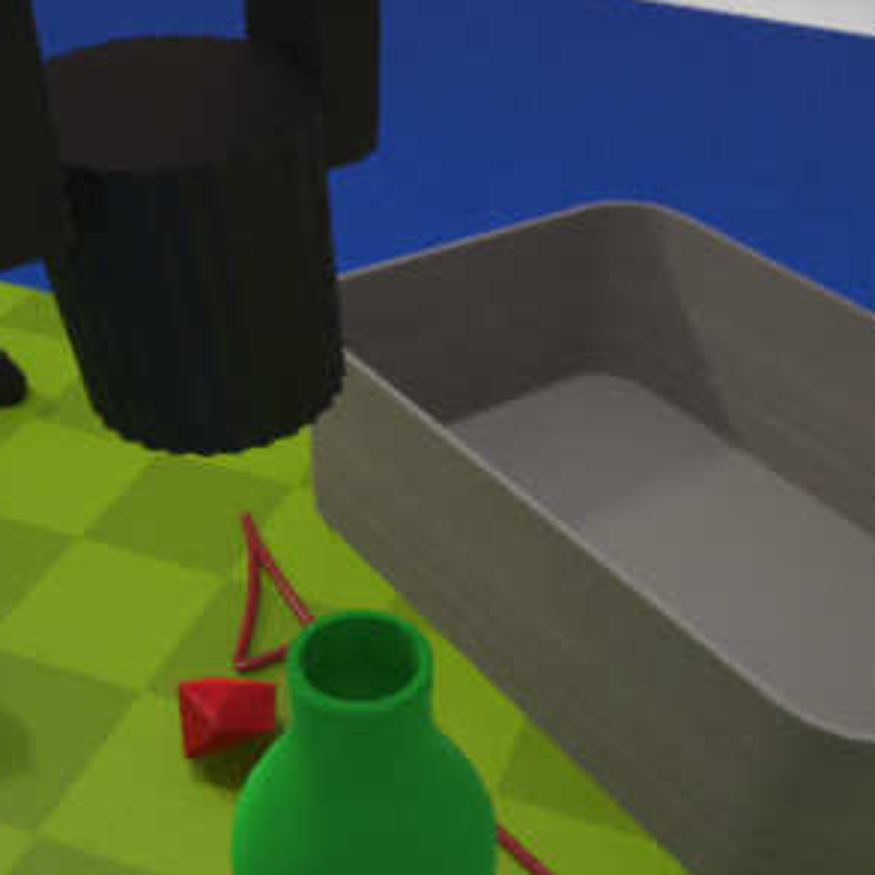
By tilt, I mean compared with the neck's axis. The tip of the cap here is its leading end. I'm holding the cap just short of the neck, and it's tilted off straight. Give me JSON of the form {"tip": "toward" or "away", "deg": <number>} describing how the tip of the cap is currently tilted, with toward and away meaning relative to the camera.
{"tip": "away", "deg": 3.6}
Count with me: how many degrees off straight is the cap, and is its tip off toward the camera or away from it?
3.6 degrees, away from the camera.
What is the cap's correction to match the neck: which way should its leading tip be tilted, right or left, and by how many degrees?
Left, 3.2 degrees
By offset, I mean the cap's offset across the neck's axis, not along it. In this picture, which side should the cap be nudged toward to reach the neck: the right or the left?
It should be nudged toward the right.
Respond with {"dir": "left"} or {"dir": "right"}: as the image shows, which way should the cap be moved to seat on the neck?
{"dir": "right"}
